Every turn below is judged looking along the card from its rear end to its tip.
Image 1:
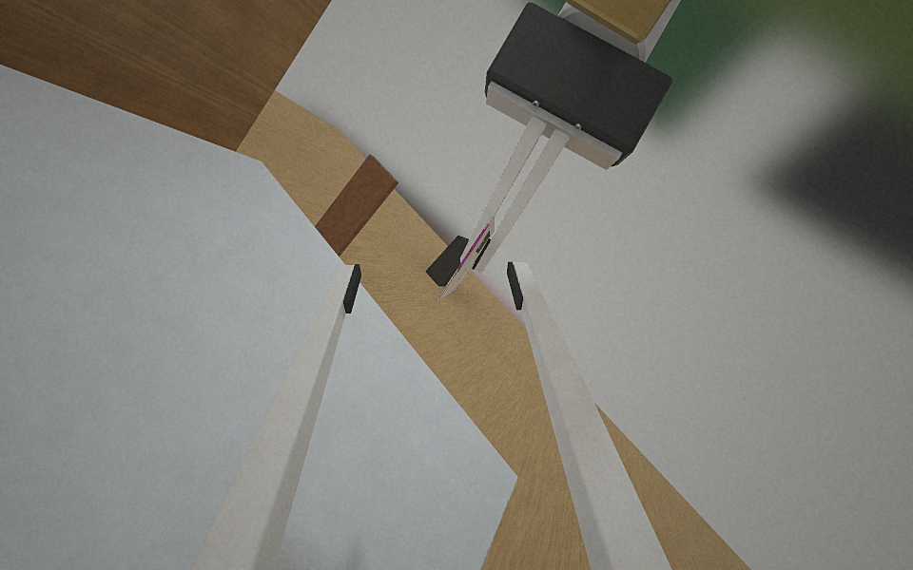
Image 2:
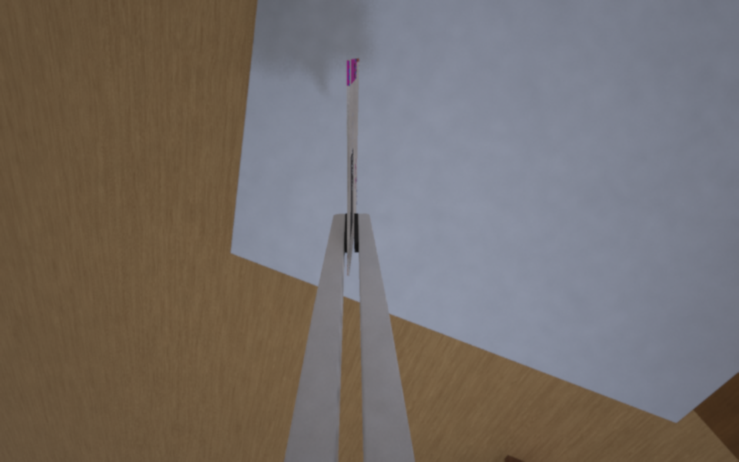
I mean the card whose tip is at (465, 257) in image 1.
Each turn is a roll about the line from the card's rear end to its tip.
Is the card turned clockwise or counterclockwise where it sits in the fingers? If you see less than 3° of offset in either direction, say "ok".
Counterclockwise
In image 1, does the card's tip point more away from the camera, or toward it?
Toward
